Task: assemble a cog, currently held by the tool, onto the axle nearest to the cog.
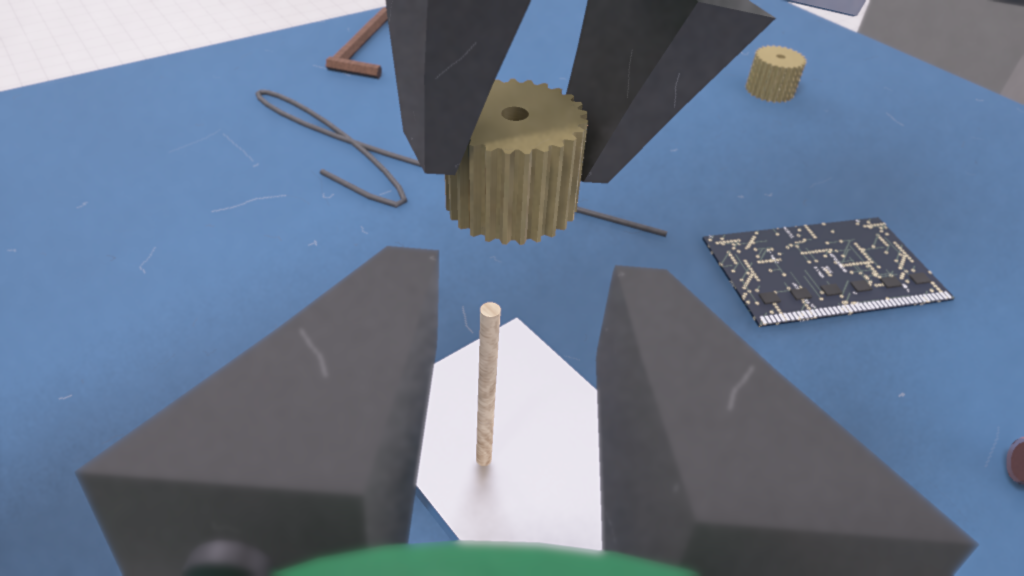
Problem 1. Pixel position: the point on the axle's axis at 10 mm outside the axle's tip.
[491, 280]
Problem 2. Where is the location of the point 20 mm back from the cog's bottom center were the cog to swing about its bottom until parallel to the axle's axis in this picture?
[516, 120]
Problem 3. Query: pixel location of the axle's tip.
[490, 309]
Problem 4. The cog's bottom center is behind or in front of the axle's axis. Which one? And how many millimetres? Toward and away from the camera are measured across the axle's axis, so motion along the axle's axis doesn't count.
Behind, 0.9 mm
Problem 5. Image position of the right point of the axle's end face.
[500, 310]
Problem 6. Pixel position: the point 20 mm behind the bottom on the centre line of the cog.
[514, 120]
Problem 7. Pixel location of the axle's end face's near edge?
[490, 316]
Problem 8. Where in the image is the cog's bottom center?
[511, 202]
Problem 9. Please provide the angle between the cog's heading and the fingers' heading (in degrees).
16°
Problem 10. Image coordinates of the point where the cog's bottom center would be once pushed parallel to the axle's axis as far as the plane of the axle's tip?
[504, 307]
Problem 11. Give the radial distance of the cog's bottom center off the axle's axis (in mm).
3.6 mm
